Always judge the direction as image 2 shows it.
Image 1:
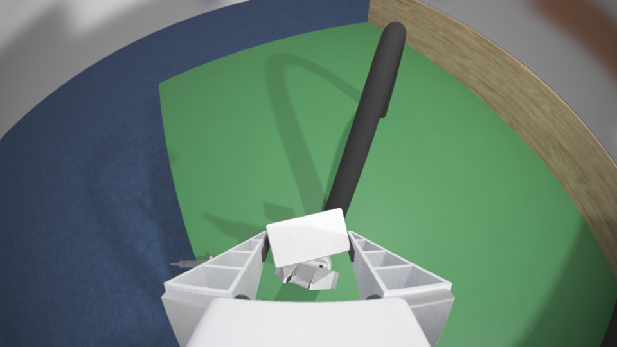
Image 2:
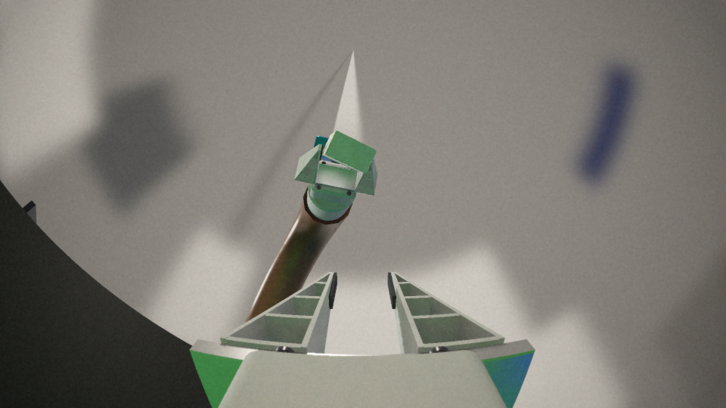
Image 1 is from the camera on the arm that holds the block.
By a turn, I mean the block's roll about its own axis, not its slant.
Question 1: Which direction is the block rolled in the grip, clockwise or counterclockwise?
clockwise

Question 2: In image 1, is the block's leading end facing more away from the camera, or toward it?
away
